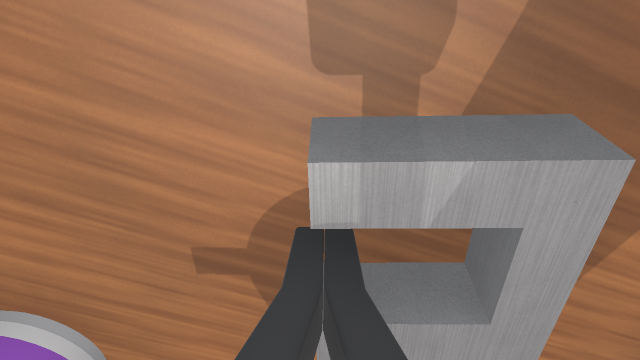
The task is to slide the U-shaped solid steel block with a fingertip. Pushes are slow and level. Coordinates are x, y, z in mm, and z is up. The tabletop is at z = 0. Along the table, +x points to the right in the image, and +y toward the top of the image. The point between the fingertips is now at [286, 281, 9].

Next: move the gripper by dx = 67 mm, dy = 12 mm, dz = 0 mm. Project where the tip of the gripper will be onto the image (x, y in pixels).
[543, 225]

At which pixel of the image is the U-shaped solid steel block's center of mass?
[450, 248]

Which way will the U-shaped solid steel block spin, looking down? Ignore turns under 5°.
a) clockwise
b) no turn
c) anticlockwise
b

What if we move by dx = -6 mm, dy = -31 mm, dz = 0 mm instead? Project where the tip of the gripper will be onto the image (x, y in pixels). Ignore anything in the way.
[308, 313]

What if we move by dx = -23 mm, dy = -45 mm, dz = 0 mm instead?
[265, 335]

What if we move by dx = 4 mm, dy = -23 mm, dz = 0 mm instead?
[334, 299]
